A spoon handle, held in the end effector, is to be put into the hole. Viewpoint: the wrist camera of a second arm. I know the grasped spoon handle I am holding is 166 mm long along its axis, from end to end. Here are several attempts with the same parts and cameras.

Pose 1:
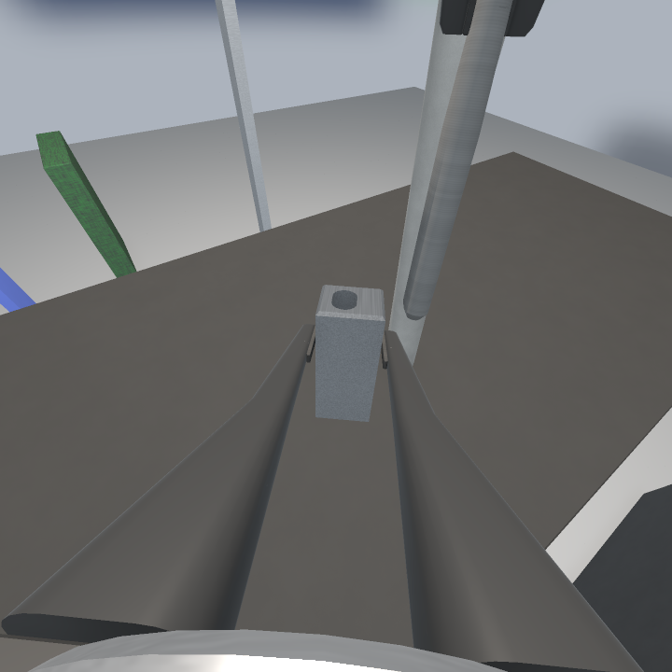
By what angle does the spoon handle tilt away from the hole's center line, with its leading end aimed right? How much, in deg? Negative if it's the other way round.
-1

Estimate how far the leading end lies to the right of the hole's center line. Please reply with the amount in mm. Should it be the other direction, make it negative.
29.9

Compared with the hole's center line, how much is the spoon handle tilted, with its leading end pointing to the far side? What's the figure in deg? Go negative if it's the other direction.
0
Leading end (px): (413, 314)
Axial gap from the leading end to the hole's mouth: 2.5 mm

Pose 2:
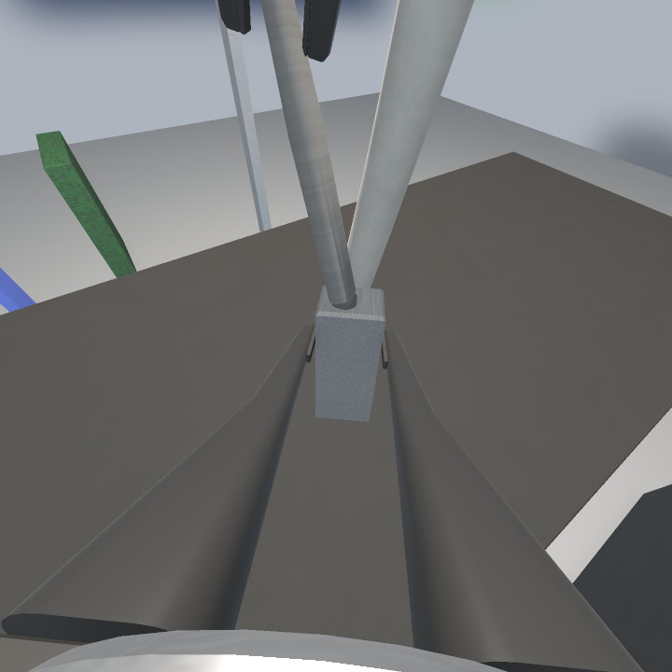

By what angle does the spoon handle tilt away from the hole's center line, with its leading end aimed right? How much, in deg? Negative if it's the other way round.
14

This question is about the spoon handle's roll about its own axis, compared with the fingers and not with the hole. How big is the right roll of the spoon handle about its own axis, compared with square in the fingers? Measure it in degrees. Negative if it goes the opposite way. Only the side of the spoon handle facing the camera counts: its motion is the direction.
-7

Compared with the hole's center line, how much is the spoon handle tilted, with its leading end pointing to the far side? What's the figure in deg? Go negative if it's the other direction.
-2
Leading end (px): (344, 303)
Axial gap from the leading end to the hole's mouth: 0.9 mm

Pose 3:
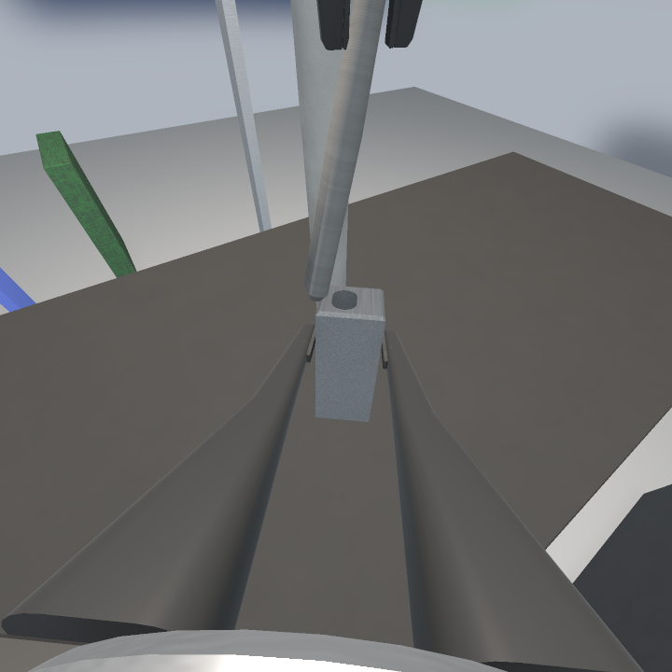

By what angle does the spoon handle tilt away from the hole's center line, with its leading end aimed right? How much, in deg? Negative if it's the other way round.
-9

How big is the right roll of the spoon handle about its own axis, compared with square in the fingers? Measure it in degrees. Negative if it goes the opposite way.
-1

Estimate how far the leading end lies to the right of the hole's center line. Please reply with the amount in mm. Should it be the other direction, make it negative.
-13.6

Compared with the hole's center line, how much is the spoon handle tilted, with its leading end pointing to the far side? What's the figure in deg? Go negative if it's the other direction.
0
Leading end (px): (314, 295)
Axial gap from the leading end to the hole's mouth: 0.7 mm

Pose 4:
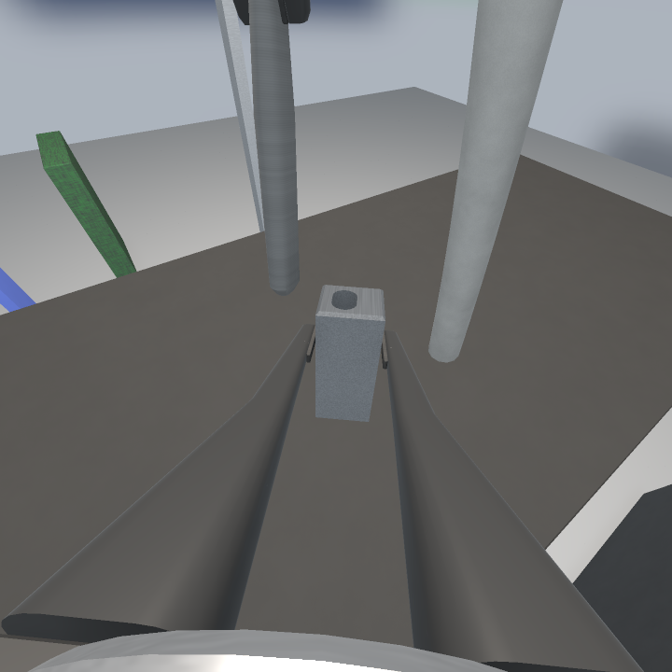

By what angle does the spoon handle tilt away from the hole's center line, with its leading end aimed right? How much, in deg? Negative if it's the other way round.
0

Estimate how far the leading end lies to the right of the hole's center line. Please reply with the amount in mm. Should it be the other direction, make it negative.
-26.1

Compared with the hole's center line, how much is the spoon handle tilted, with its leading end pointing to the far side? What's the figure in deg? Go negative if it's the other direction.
0
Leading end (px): (285, 290)
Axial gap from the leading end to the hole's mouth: 3.3 mm
